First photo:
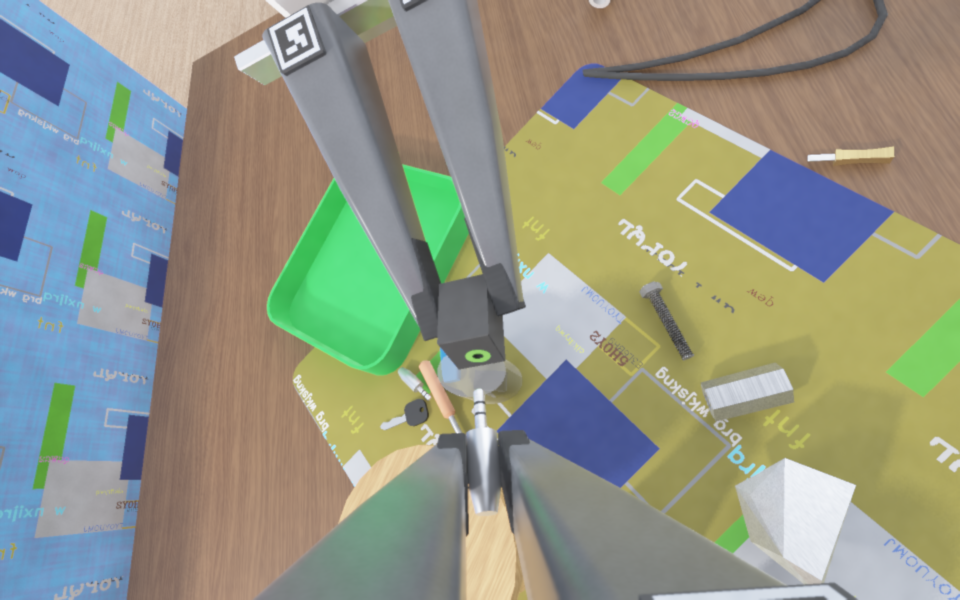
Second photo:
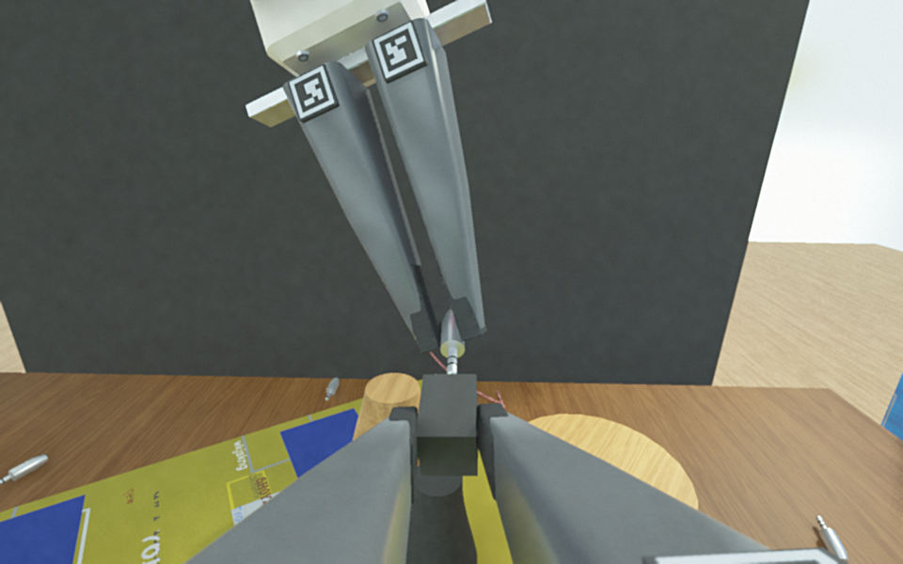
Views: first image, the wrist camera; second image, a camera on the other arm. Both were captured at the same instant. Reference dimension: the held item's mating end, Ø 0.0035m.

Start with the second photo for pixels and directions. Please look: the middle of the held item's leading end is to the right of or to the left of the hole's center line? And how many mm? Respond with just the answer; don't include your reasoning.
Right, 1 mm
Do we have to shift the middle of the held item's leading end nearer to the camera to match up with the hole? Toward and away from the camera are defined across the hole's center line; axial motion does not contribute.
Yes
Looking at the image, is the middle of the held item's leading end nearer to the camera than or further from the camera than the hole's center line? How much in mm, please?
Further, 1 mm
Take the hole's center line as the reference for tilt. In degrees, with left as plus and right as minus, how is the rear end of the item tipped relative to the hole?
+2°
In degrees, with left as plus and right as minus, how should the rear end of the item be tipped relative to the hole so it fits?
-2°
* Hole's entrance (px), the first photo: (477,356)
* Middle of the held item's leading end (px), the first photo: (478,390)
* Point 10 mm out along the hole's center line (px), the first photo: (478,384)
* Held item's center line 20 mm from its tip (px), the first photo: (482,453)
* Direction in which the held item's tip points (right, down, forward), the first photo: [-0.06, -0.81, 0.58]
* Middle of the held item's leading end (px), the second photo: (451,375)
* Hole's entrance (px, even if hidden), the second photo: (448,398)
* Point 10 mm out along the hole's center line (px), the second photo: (450,376)
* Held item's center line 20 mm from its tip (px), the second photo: (452,339)
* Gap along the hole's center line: 12 mm
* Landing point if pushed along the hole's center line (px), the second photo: (450,400)
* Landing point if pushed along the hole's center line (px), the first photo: (478,358)
